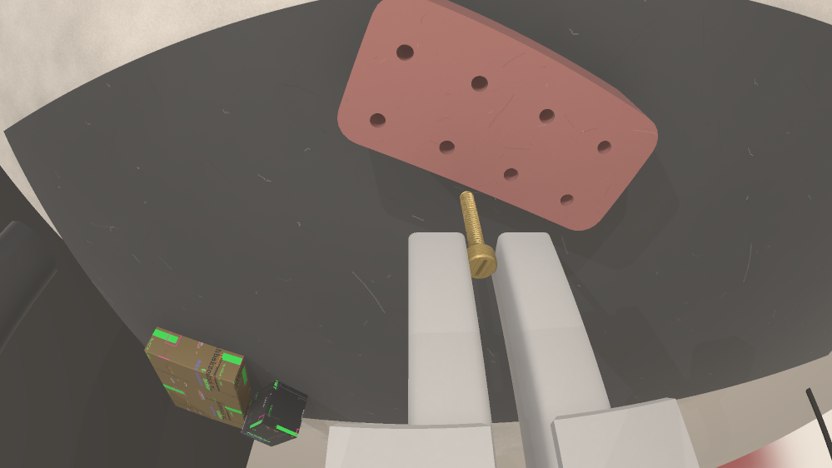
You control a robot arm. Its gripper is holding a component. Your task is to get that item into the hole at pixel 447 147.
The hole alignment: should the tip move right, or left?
Left

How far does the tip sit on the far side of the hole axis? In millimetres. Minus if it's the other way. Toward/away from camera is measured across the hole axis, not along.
13.7

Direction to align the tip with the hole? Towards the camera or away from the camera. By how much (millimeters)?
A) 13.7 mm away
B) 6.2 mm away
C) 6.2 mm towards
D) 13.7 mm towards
D

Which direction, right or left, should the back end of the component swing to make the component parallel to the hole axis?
Left

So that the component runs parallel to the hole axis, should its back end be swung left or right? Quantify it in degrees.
Left, 5°
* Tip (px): [466, 196]
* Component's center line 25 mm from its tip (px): [479, 257]
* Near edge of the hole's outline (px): [446, 140]
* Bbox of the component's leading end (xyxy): [459, 190, 473, 202]
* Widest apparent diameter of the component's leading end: 14 px
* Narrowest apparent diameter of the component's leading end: 11 px
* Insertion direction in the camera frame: [0.08, -0.62, 0.78]
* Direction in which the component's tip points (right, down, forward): [0.00, -0.63, 0.78]
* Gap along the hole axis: 3.7 mm
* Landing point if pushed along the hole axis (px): [466, 189]
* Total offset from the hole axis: 14.5 mm
